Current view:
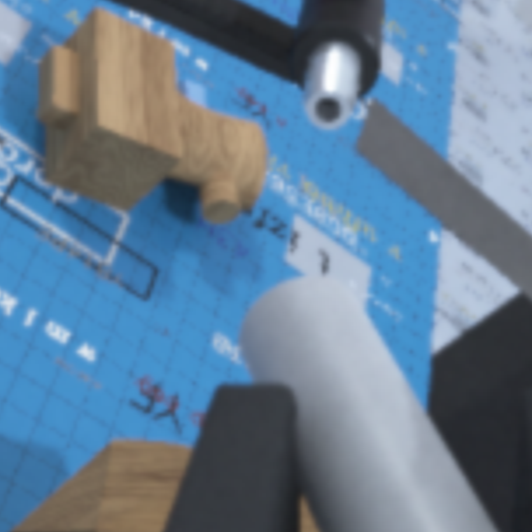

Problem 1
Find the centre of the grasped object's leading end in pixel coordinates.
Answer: (299, 327)
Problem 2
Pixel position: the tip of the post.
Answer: (328, 109)
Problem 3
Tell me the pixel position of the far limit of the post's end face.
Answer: (325, 128)
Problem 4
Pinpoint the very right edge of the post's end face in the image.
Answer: (349, 112)
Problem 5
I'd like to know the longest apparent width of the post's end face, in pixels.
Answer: 43 px
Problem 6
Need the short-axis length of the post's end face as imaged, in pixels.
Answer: 39 px
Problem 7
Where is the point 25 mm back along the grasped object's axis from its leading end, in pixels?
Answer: (390, 503)
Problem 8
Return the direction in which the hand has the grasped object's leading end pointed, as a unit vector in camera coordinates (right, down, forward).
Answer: [-0.37, -0.47, 0.80]
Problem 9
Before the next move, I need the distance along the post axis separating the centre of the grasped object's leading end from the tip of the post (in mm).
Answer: 45.9 mm
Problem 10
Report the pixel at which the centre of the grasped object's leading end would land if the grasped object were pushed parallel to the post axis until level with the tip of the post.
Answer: (328, 122)
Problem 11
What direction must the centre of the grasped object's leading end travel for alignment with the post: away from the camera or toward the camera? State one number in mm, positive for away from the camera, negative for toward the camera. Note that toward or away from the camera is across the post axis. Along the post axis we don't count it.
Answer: -1.9
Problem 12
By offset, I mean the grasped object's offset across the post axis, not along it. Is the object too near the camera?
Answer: No
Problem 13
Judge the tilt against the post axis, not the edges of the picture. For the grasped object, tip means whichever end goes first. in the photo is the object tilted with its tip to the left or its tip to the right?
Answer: left
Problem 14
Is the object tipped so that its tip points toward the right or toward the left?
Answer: Its tip points toward the left.
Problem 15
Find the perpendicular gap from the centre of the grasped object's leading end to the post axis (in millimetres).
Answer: 1.9 mm
